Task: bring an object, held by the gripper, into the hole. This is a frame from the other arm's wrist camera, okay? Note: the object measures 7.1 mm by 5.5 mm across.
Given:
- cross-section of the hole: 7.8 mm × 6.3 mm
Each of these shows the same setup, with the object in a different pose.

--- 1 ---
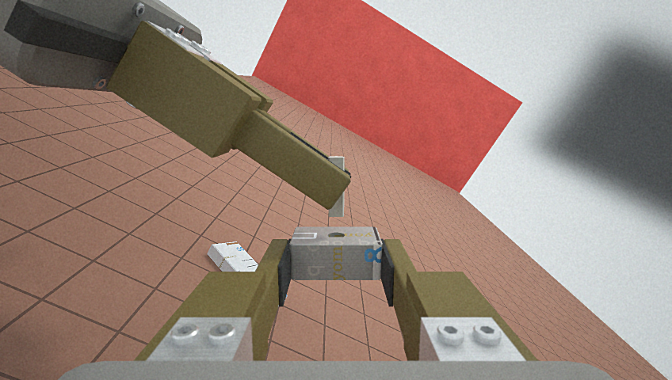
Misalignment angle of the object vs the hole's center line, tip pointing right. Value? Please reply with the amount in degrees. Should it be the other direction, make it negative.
0
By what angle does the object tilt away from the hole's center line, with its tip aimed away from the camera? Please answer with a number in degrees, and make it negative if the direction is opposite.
0
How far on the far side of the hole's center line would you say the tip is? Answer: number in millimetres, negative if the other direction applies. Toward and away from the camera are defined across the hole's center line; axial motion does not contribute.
0.0
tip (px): (336, 215)

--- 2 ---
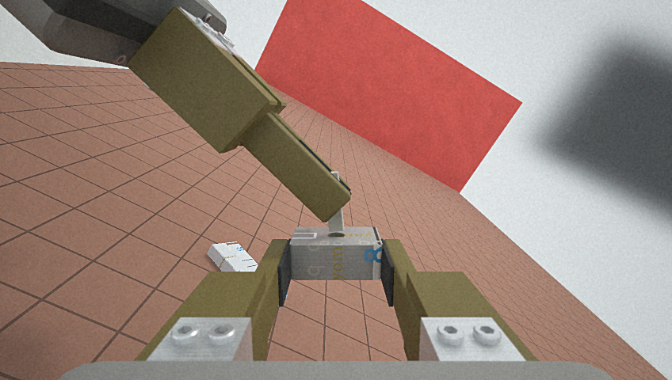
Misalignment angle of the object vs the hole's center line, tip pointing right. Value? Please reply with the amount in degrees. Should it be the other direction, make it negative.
6
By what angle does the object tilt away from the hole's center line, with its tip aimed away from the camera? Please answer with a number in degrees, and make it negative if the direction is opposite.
-1
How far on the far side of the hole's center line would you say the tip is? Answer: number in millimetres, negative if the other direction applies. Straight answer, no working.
-0.1
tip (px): (336, 230)

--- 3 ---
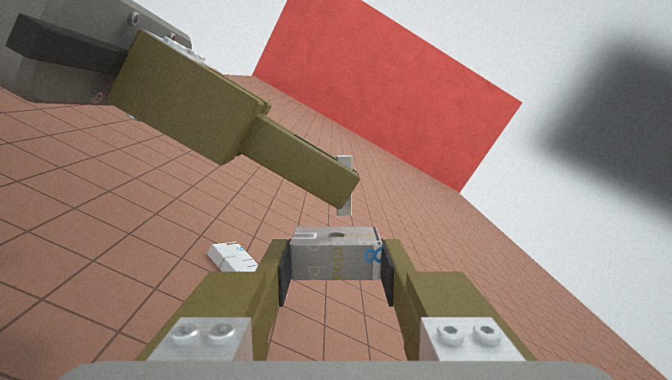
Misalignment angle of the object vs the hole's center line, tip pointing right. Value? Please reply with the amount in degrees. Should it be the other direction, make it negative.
0
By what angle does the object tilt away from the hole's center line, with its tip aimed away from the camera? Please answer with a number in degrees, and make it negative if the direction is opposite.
0
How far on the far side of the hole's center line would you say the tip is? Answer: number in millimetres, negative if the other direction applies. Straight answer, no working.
0.1
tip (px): (344, 214)

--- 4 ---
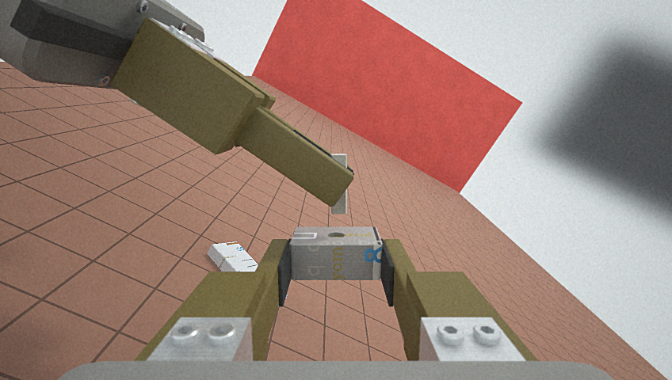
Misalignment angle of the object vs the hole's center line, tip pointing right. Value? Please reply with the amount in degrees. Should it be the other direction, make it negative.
0
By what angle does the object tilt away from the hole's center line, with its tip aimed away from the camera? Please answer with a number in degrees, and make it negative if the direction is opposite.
0
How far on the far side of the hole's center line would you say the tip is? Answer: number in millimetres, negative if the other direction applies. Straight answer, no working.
0.5
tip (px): (339, 213)

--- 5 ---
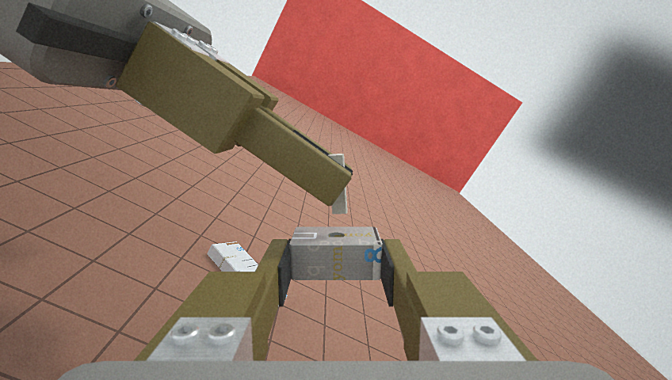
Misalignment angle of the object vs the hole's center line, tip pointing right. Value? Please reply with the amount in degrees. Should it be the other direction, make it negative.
4
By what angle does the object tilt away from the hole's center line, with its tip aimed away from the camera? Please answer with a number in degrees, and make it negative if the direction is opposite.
0
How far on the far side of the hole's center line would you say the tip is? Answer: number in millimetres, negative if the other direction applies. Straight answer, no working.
1.8
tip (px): (339, 212)

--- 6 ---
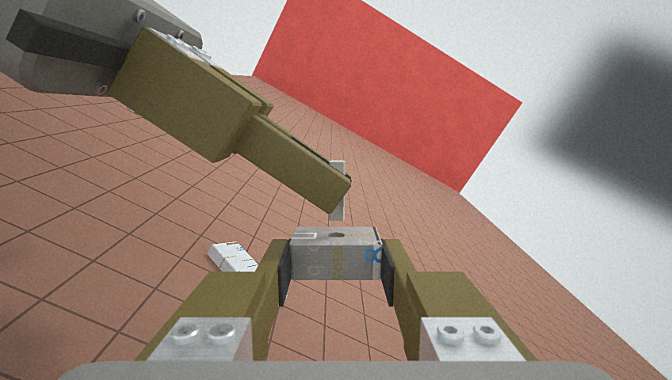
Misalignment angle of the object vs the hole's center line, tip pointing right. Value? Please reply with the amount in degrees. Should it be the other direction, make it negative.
0
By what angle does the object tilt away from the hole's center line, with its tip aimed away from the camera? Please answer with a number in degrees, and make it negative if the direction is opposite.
0
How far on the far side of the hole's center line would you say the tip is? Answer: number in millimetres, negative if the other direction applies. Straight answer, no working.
0.0
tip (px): (336, 219)
